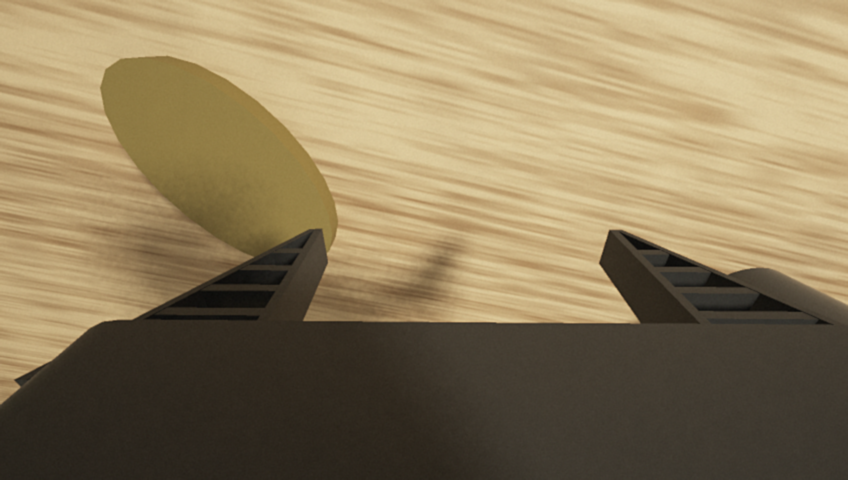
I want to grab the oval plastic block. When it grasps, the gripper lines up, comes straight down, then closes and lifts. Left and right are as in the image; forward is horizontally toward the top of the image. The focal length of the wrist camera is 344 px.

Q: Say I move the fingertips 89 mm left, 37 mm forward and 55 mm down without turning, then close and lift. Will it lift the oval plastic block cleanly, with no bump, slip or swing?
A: No.

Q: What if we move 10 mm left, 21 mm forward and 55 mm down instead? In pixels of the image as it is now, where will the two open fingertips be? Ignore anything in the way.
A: [328, 133] and [534, 132]

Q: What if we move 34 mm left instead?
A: [213, 245] and [488, 245]

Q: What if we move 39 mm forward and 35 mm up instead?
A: [232, 156] and [766, 155]

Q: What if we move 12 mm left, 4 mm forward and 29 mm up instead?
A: [237, 297] and [609, 299]

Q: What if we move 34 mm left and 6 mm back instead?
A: [220, 260] and [487, 261]

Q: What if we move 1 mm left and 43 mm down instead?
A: [350, 191] and [556, 191]

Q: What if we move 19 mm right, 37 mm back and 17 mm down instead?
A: [396, 302] and [608, 304]
